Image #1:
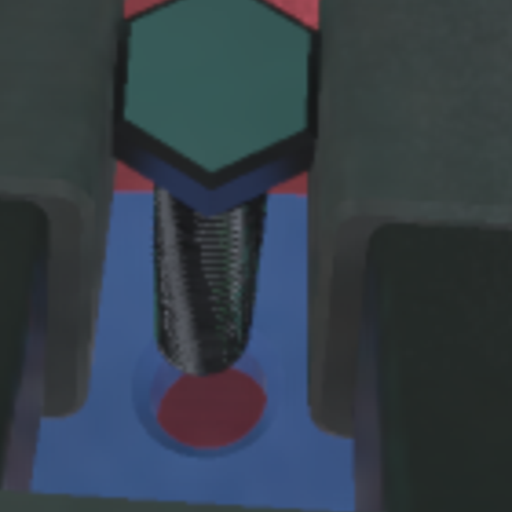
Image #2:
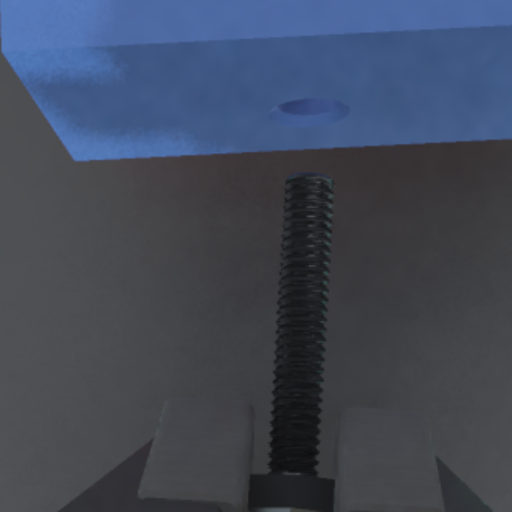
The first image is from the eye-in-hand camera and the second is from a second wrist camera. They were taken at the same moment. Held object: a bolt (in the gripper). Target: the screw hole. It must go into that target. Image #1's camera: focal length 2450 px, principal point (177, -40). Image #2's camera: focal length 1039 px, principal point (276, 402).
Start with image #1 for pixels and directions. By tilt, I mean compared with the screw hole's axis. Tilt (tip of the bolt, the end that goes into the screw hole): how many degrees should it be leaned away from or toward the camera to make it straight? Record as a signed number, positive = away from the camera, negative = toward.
-8°

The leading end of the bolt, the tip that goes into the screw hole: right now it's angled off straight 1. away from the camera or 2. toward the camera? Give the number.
1

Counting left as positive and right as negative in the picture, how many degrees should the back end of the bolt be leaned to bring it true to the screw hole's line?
4°

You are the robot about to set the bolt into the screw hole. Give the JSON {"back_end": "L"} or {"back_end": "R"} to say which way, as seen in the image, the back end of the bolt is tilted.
{"back_end": "R"}

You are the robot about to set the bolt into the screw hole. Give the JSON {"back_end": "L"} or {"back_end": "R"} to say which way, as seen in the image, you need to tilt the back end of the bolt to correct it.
{"back_end": "L"}
